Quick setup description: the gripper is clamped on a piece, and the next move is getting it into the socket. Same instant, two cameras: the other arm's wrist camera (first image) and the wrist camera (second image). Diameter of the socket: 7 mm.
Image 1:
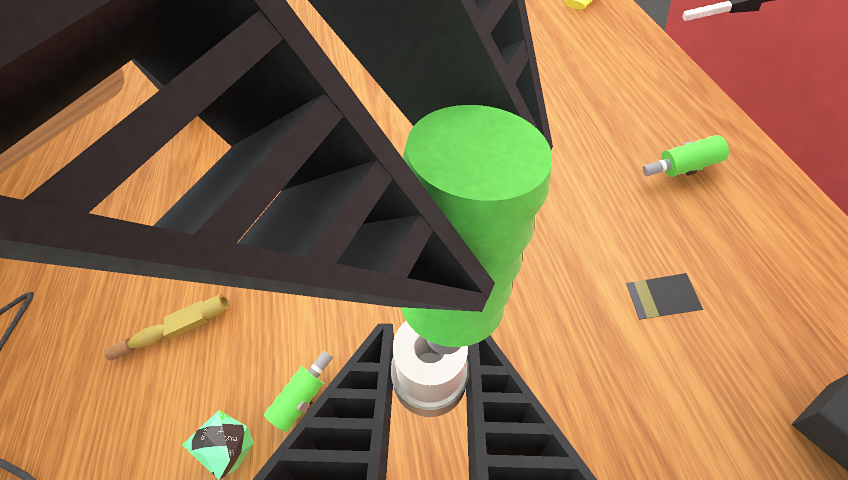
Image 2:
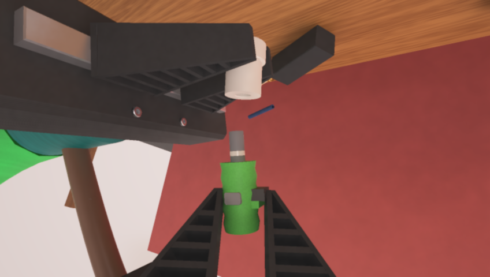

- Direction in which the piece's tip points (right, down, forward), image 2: [-0.06, -1.00, 0.08]
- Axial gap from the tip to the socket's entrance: 16.0 mm
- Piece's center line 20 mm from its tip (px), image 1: (455, 276)
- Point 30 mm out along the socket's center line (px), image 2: (240, 162)

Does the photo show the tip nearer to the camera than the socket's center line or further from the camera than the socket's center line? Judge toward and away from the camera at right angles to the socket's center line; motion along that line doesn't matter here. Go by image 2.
Further

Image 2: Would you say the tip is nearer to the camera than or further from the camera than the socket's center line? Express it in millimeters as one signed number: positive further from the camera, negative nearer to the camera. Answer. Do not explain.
4.1
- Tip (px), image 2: (236, 131)
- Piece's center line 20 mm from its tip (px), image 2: (238, 174)

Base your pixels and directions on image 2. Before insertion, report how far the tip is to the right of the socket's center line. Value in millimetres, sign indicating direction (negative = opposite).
-2.4

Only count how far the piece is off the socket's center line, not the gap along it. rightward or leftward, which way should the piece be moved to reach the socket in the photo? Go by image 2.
rightward

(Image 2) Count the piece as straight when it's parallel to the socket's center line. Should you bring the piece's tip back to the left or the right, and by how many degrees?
The right, 6°

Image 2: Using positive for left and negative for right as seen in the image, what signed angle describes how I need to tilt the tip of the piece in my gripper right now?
-6°
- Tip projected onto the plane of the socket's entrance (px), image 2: (237, 97)
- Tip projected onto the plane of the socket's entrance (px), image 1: (442, 365)
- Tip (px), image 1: (445, 337)
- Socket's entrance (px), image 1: (430, 346)
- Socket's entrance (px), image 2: (242, 95)
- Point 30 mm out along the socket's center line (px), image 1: (431, 282)
